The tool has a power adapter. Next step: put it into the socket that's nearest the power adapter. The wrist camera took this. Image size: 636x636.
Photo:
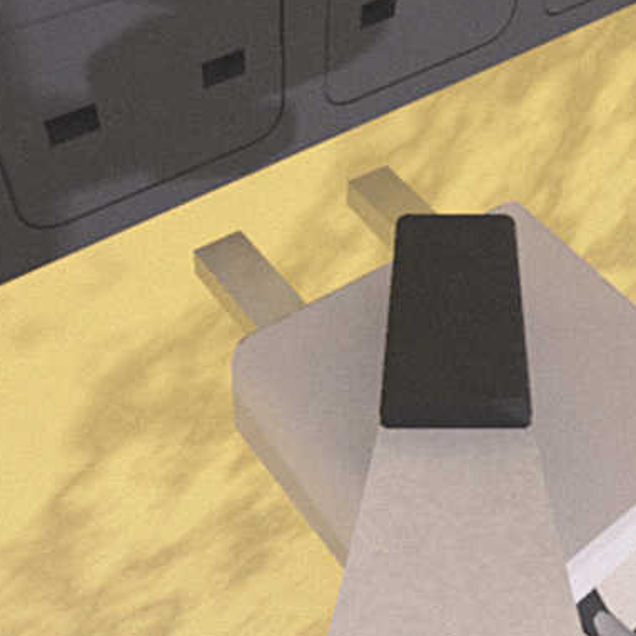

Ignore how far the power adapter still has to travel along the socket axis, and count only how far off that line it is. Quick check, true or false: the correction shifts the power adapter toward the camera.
True
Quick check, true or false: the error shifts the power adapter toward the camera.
False
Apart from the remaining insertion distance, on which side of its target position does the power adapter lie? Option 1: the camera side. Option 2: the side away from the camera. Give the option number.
2
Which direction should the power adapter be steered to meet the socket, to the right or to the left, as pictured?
It should be steered to the left.
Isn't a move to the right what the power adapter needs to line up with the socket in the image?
No
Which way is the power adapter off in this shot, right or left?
It's off to the right.
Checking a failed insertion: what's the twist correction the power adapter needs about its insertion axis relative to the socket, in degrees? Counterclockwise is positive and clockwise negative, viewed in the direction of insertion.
3°
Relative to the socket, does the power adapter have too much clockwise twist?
Yes.
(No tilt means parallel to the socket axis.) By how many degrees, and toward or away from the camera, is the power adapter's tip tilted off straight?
2 degrees, away from the camera.
